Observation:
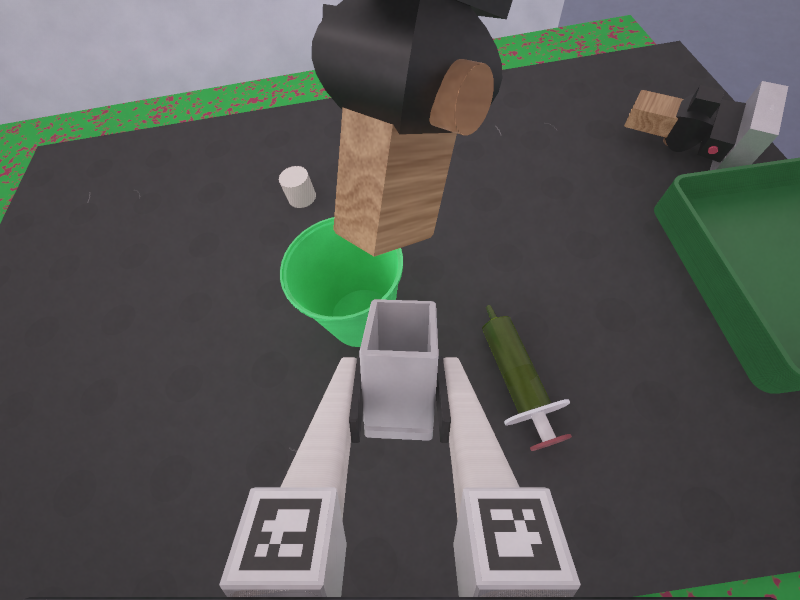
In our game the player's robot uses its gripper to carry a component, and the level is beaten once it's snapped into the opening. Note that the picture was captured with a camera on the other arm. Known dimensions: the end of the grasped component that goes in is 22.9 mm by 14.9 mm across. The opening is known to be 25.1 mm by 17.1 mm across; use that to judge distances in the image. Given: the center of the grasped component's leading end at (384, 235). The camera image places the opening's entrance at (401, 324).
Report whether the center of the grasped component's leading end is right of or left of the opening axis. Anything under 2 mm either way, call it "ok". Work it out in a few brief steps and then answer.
Tip at (384, 235), opening at (401, 324)
Gap along the axis ≈ 26.8 mm
Pushed straight in, it lands at (386, 320)
Its miss has a component of 15.2 px left
Scale that way ≈ 3.35 px/mm
Offset = 15.2 / 3.35 = 4.5 mm
Answer: left

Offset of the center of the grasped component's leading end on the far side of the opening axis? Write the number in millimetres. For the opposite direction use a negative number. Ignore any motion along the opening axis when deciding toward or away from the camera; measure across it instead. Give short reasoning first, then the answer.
Tip at (384, 235), opening at (401, 324)
Gap along the axis ≈ 26.8 mm
Pushed straight in, it lands at (386, 320)
Its miss has a component of 4.7 px away from the camera
Scale that way ≈ 1.87 px/mm
Offset = 4.7 / 1.87 = 2.5 mm
Answer: 2.5

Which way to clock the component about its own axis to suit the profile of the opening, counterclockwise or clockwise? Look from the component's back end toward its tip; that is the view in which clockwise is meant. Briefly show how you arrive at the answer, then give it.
Across its tip, its midline runs from (366, 225) to (404, 246)
Matched to the opening, that would run from (358, 231) to (410, 240)
So it's rolled about 39° clockwise
Answer: counterclockwise

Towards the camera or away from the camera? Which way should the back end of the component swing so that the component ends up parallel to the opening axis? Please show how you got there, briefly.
If it were straight, the component would be seen about 69° from end-on
It's seen about 66° from end-on
Its back end leans 69 - 66 = 3° towards the camera, so its tip points away from the camera
Answer: away

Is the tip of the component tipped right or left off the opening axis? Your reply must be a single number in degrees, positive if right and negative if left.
-9

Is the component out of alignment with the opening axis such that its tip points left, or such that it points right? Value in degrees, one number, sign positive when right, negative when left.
-9
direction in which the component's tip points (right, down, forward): [-0.17, 0.82, 0.54]
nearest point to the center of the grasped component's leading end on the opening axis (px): (402, 239)
